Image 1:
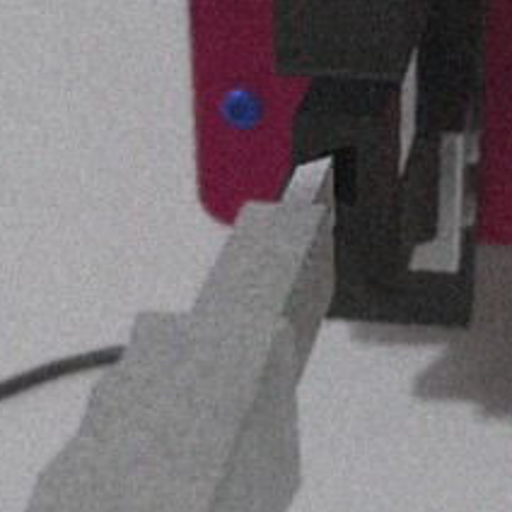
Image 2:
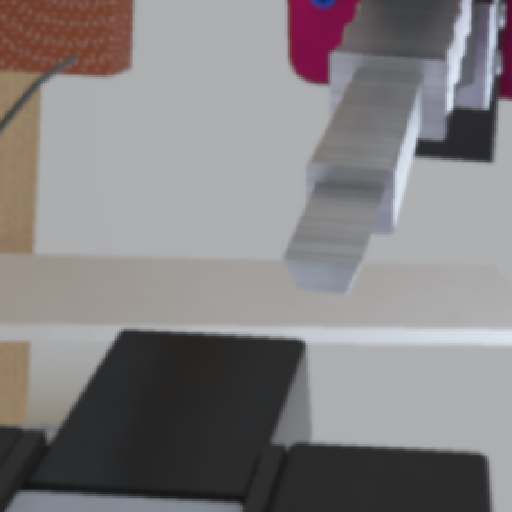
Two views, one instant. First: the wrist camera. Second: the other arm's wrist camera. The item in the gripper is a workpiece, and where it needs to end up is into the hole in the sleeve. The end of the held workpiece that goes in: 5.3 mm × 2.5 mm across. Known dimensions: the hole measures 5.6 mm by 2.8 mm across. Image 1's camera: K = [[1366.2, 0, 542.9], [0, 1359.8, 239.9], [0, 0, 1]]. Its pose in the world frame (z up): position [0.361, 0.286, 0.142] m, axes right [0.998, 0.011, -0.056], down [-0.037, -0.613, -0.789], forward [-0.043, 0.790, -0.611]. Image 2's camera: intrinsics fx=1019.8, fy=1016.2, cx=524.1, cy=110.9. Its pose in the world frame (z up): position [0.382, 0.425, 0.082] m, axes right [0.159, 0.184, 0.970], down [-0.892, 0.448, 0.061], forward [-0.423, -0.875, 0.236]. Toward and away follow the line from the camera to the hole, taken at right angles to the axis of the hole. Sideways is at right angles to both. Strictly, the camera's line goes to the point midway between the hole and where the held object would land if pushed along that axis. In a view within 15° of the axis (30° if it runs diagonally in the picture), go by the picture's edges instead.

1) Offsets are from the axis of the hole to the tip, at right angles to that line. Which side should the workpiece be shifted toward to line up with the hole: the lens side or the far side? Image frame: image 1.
the far side

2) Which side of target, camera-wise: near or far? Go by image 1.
Near.

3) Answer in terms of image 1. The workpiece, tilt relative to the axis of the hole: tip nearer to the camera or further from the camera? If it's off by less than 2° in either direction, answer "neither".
neither

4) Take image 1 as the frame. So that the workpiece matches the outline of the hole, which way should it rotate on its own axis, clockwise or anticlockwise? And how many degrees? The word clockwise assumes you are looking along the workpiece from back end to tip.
clockwise, 2°
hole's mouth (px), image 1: (337,176)
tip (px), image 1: (316,187)
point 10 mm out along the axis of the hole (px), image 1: (316,227)
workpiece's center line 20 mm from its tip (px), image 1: (258,318)
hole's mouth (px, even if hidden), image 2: (217,387)
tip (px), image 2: (321,277)
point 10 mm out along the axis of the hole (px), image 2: (263,286)
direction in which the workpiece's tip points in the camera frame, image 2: [-0.03, 0.42, -0.91]
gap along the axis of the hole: 11.1 mm
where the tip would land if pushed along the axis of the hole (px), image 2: (281,387)
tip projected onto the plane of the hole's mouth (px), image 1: (340,134)

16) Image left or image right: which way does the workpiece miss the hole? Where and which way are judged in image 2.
Image right

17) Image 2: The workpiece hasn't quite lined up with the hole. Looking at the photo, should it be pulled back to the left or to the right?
It should be pulled back to the left.
